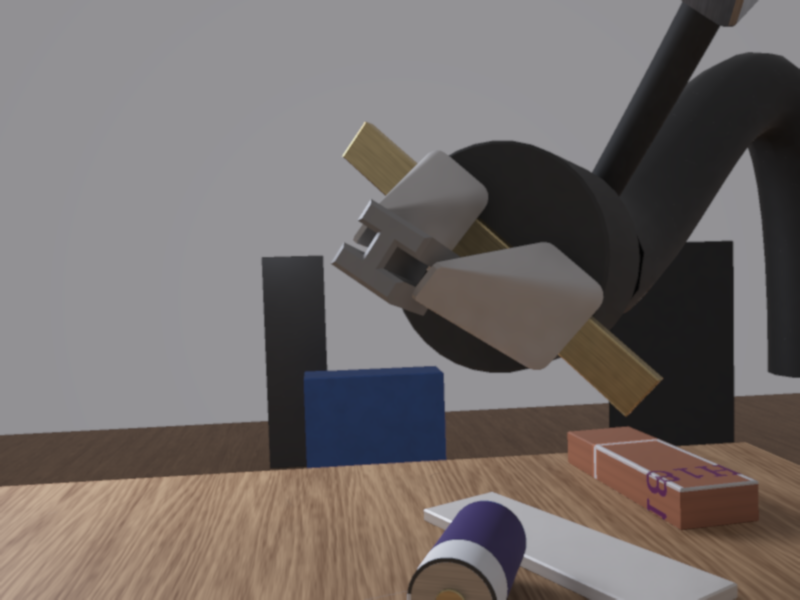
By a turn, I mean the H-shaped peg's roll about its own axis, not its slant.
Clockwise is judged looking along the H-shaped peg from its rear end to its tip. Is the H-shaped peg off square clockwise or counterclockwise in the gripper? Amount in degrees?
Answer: 10 deg clockwise

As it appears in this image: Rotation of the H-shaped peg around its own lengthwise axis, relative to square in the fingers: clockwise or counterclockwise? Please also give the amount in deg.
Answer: 10 deg counterclockwise

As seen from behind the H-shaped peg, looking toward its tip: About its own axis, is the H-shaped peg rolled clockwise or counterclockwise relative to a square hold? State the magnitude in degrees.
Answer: 10 deg clockwise

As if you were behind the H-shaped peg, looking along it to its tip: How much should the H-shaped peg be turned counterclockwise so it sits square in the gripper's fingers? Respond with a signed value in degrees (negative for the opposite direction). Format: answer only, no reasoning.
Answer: +10
